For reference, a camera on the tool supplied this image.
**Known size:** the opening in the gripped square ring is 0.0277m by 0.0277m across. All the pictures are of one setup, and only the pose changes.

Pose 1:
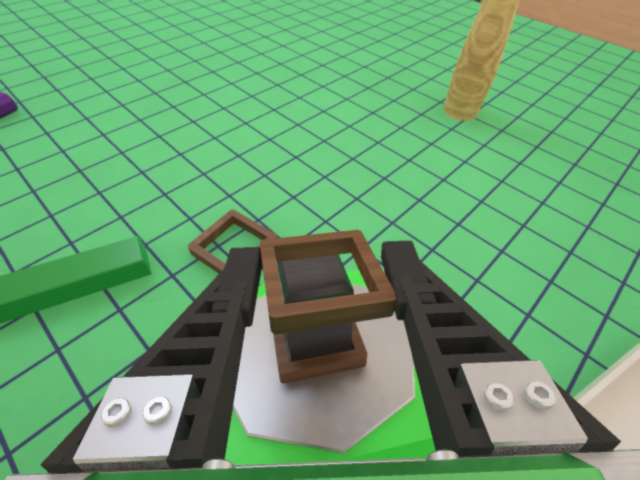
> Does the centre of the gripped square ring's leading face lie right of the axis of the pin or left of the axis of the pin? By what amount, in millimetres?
Right, 3.0 mm

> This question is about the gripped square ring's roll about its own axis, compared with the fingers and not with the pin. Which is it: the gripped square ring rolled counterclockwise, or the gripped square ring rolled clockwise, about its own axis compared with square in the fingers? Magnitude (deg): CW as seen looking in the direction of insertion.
Counterclockwise, 10.7°

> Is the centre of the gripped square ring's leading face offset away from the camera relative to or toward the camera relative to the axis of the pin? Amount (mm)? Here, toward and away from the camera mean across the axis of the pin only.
Toward, 17.1 mm

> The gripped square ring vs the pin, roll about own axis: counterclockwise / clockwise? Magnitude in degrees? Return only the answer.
Clockwise, 0.3°

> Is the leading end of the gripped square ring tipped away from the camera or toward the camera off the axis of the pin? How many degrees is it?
Toward, 0.3°

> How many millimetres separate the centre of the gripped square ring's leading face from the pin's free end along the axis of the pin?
8.5 mm

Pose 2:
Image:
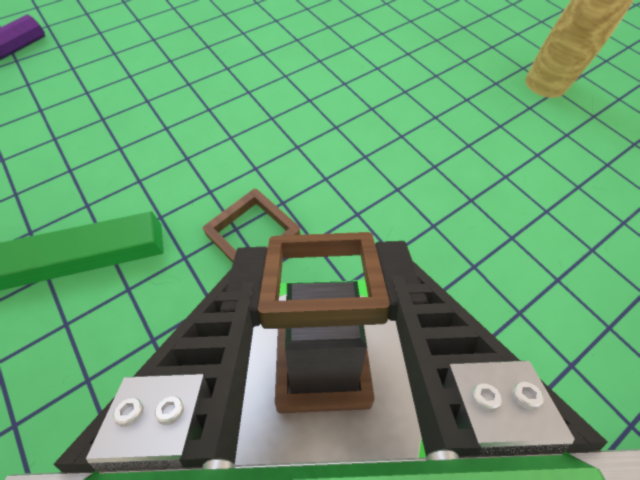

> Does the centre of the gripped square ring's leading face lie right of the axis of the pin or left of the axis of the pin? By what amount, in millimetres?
Left, 0.7 mm

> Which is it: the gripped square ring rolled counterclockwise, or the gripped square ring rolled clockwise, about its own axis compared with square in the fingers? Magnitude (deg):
0.0°

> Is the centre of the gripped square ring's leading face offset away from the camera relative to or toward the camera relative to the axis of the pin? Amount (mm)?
Away, 6.2 mm

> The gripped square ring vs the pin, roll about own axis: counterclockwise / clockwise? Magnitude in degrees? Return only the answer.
Clockwise, 1.2°

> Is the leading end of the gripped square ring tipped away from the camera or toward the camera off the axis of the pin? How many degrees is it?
Toward, 10.4°

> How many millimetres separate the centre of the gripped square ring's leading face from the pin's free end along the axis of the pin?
5.6 mm

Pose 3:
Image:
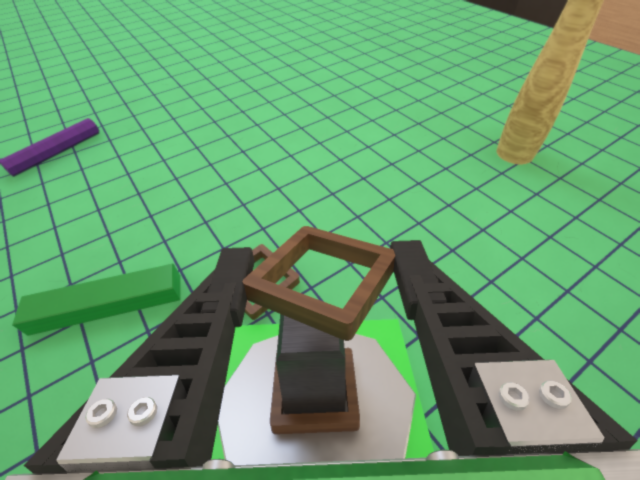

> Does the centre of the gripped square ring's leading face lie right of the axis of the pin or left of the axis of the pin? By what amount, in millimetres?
Right, 5.6 mm

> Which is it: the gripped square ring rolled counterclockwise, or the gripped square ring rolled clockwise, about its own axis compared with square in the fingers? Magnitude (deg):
Clockwise, 30.8°

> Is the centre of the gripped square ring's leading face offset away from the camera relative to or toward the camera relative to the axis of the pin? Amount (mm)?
Toward, 6.5 mm

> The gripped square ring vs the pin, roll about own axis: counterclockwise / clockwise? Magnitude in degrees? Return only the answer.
Clockwise, 30.8°

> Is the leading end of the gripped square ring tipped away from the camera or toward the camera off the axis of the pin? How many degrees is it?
0.0°

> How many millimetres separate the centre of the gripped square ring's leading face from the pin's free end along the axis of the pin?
28.7 mm

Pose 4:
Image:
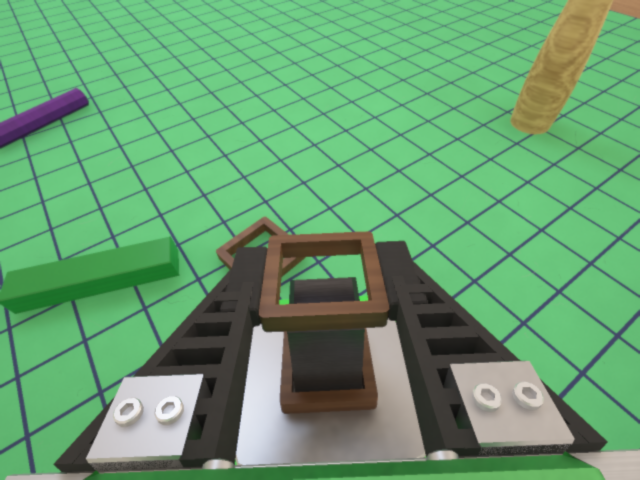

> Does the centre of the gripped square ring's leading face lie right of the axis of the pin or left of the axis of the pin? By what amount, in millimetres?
Left, 0.2 mm

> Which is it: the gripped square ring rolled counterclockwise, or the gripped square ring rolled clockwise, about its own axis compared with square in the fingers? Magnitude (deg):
0.0°

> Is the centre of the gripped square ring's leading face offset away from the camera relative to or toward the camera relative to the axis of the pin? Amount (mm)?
Toward, 2.6 mm

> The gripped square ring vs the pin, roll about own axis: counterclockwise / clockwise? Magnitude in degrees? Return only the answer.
Clockwise, 0.5°

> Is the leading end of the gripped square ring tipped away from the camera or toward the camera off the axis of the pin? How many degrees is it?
Away, 3.1°

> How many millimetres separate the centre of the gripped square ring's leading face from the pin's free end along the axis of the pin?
9.3 mm

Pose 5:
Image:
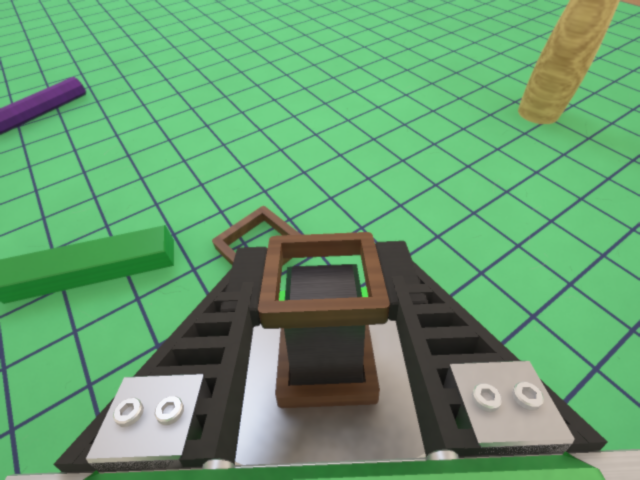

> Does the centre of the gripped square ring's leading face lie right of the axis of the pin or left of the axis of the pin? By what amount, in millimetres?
0.0 mm

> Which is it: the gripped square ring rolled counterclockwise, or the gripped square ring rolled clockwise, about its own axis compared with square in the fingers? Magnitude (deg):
0.0°

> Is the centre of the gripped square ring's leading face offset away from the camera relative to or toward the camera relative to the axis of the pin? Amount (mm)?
0.0 mm

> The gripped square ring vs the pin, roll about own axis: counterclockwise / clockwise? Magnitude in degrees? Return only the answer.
0.0°

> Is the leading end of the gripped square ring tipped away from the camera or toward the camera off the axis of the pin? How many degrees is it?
0.0°

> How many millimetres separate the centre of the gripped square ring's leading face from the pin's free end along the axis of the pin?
1.0 mm

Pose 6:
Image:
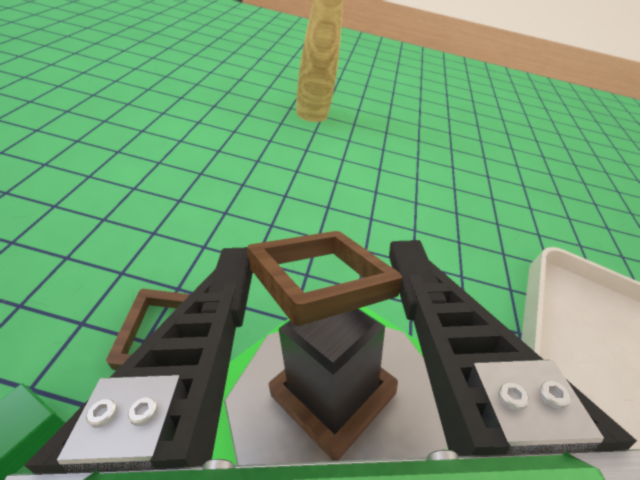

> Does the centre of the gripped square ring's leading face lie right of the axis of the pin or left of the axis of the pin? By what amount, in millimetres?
Left, 3.2 mm

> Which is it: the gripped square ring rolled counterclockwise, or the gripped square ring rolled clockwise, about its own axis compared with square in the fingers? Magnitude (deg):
Counterclockwise, 29.8°

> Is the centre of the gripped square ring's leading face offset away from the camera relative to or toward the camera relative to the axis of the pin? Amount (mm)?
Away, 6.4 mm

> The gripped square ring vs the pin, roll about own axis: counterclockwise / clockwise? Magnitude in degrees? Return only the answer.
Clockwise, 14.6°

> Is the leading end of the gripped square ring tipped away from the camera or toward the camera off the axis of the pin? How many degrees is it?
Toward, 11.1°

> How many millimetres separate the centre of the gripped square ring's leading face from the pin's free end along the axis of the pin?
13.6 mm

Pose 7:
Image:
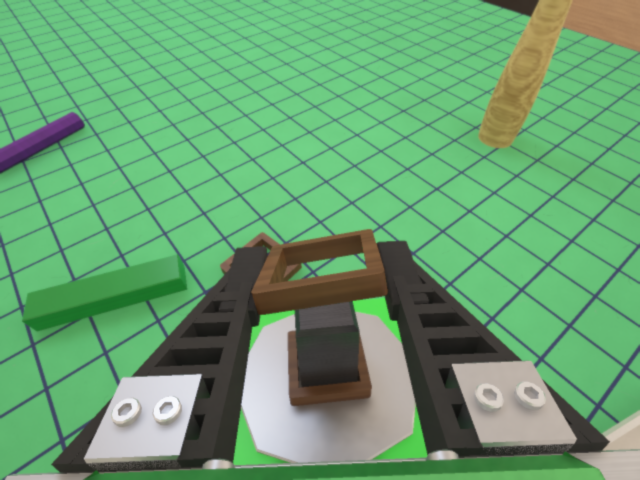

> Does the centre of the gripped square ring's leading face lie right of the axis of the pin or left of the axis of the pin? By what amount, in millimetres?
Right, 0.2 mm

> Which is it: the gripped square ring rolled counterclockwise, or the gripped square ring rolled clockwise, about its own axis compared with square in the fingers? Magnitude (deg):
Clockwise, 3.2°

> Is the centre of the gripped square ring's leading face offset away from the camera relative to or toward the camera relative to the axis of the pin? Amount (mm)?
Toward, 18.4 mm

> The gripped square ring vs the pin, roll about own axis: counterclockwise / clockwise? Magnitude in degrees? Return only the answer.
Clockwise, 5.8°

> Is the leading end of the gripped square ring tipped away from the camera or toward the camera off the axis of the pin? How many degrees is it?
Toward, 16.4°

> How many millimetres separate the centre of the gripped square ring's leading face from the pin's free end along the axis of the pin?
33.4 mm

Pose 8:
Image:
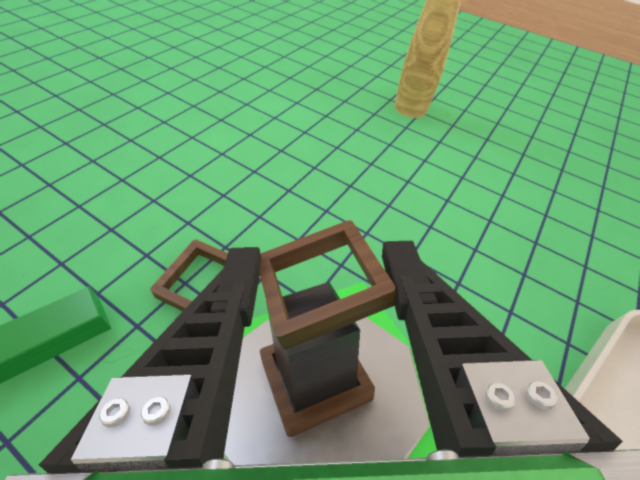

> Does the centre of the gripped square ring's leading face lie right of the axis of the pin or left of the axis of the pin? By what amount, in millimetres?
Right, 4.6 mm

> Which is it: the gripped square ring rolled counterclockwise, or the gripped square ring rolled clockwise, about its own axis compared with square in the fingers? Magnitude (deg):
Counterclockwise, 15.8°

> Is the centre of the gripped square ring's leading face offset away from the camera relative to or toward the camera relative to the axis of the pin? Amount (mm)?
Away, 1.4 mm

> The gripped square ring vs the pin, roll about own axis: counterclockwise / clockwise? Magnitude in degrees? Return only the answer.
Clockwise, 6.3°

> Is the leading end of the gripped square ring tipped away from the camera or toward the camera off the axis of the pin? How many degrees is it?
Away, 4.2°

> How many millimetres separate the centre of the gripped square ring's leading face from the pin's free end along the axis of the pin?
10.9 mm
